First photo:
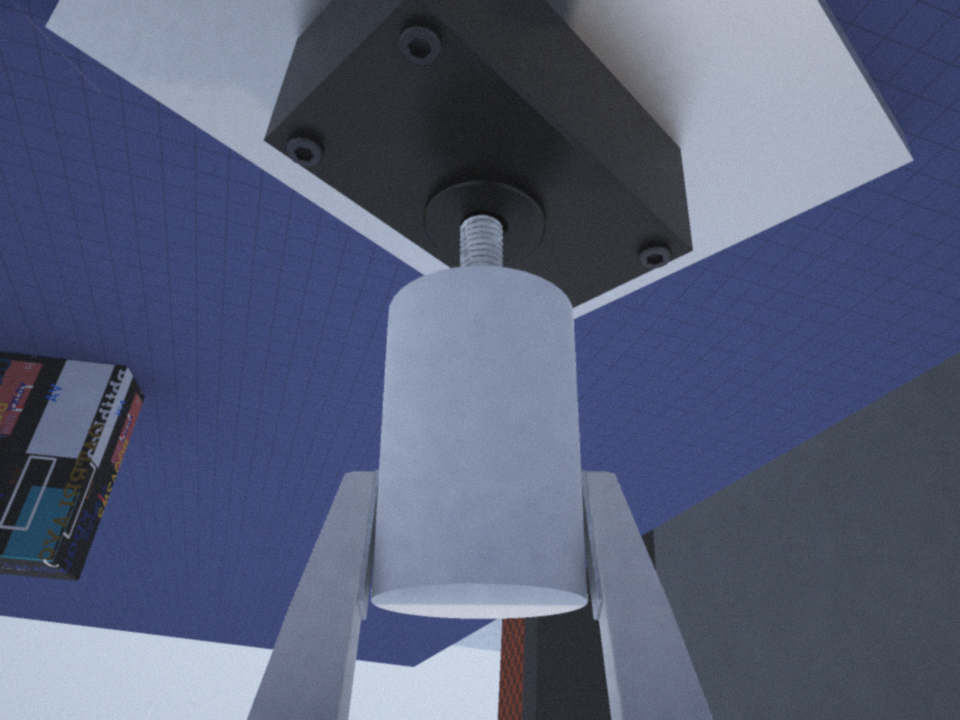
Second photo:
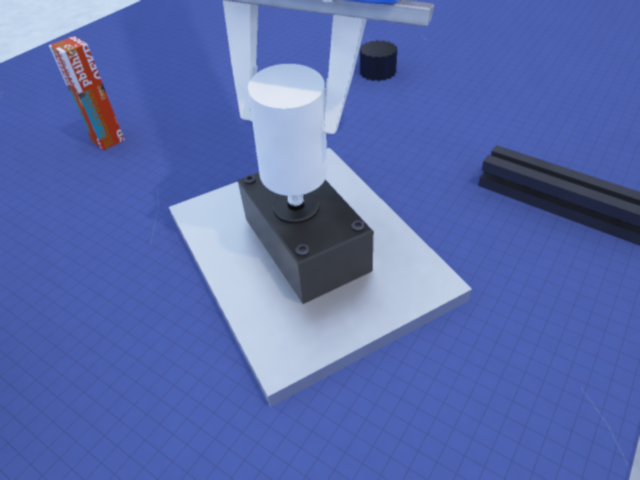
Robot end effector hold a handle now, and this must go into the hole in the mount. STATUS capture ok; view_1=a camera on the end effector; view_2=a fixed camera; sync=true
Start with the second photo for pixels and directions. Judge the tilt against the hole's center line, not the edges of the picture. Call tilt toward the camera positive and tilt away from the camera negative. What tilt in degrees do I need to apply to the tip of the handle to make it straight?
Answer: +6°
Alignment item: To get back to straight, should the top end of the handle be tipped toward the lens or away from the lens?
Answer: The top end should be tipped 6° away from the lens.
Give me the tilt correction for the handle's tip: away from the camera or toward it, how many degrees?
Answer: Toward the camera, 6°
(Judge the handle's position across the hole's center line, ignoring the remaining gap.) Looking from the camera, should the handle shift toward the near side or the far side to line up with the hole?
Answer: Near side
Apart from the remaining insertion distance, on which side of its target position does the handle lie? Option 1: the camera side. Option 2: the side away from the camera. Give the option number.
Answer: 2
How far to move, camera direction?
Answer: 2 mm toward the camera.
